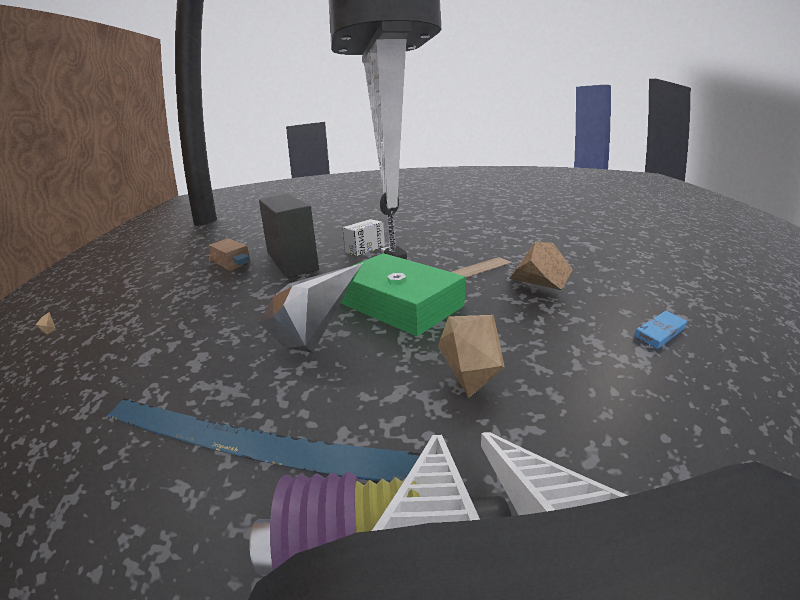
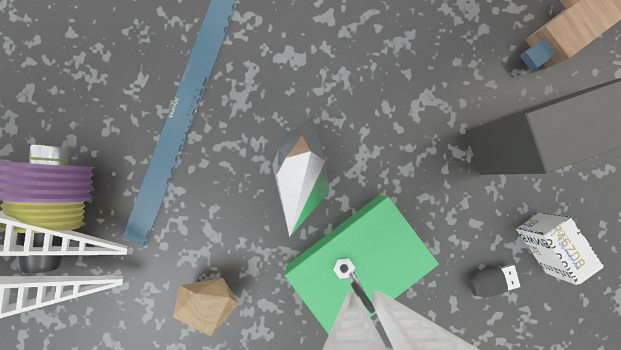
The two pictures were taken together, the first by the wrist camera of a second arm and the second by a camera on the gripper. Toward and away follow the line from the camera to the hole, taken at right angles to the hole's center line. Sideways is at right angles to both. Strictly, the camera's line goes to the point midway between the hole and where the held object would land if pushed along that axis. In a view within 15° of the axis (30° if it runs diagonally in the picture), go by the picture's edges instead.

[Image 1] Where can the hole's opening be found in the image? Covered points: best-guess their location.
(396, 276)

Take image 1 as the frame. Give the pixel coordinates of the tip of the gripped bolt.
(392, 250)

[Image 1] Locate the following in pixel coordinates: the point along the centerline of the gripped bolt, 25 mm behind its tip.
(390, 211)

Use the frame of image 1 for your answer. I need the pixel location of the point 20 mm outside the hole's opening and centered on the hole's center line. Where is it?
(394, 246)

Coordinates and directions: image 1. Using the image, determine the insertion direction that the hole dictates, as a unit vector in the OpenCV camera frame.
[0.05, 0.89, 0.45]

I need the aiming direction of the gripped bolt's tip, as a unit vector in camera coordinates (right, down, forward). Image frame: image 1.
[0.05, 0.89, 0.45]

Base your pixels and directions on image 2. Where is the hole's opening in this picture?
(344, 268)

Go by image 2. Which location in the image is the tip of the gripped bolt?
(352, 275)

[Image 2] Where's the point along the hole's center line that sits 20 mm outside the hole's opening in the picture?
(349, 279)

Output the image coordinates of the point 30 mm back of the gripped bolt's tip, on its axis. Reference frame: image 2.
(363, 296)

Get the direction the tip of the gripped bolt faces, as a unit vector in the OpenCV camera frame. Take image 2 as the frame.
[-0.02, 0.01, 1.00]

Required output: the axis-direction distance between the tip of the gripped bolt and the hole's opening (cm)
1.7 cm

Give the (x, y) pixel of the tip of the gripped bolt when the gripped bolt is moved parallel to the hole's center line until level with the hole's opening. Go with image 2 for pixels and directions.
(347, 266)

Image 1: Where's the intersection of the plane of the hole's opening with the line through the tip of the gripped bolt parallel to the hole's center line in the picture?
(394, 275)

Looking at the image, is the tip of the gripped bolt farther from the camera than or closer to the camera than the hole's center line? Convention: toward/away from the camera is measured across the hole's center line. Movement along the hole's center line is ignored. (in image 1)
farther

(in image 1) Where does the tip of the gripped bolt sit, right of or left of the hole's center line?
left

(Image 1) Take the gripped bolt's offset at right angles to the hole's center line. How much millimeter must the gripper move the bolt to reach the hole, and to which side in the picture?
2 mm to the right
